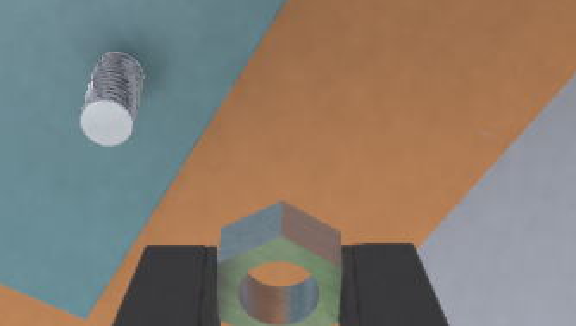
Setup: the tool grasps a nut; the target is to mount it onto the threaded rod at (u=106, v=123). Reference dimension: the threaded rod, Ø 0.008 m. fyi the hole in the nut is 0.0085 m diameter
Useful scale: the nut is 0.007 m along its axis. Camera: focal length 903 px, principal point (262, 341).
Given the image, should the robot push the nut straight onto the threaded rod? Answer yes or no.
No. Shift the nut 24 mm left and 10 mm away from the camera. Then guide it straight on.

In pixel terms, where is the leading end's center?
(280, 256)

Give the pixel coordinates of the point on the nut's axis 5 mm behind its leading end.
(279, 284)

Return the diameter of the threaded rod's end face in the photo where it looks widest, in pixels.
54 px

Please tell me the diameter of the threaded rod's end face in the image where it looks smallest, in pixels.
46 px

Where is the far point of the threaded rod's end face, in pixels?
(104, 146)

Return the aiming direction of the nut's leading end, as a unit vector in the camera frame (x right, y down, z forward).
[0.04, -0.66, 0.75]

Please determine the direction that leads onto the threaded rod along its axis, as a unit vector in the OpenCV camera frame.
[0.01, -0.68, 0.73]

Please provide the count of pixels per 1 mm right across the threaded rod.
7.0

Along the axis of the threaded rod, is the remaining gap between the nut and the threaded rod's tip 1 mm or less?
no

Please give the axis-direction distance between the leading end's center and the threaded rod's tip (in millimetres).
38 mm

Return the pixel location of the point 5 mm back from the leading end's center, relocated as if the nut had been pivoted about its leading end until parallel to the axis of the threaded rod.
(280, 285)

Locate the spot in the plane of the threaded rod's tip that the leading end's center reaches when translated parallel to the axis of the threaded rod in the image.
(279, 90)
